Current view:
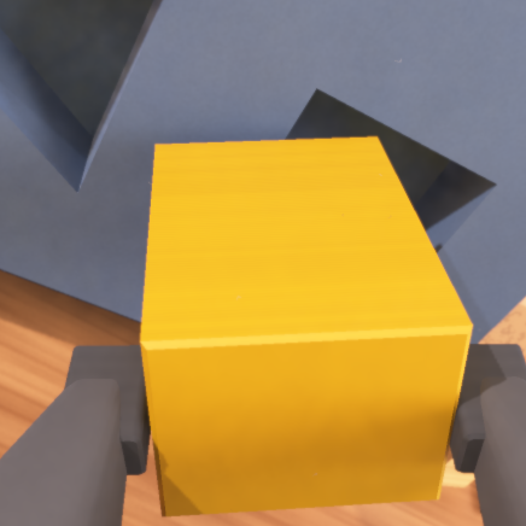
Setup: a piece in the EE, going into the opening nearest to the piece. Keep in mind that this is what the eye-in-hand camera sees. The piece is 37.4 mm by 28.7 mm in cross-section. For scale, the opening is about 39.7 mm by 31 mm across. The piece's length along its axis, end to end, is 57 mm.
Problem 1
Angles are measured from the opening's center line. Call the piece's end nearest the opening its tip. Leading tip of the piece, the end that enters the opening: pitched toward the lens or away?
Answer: Away
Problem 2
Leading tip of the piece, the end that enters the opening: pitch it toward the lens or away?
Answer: Toward the lens
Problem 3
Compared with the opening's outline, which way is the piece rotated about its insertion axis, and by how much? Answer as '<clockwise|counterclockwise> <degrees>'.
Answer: counterclockwise 29
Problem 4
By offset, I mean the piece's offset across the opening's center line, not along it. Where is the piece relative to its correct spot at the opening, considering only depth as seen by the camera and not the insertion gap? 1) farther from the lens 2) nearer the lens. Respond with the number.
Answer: 2
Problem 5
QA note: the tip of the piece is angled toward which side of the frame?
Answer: Left
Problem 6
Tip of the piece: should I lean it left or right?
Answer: Right.
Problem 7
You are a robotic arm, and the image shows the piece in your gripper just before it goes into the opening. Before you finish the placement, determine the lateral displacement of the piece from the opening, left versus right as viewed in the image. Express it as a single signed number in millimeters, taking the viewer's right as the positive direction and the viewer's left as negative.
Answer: -18 mm
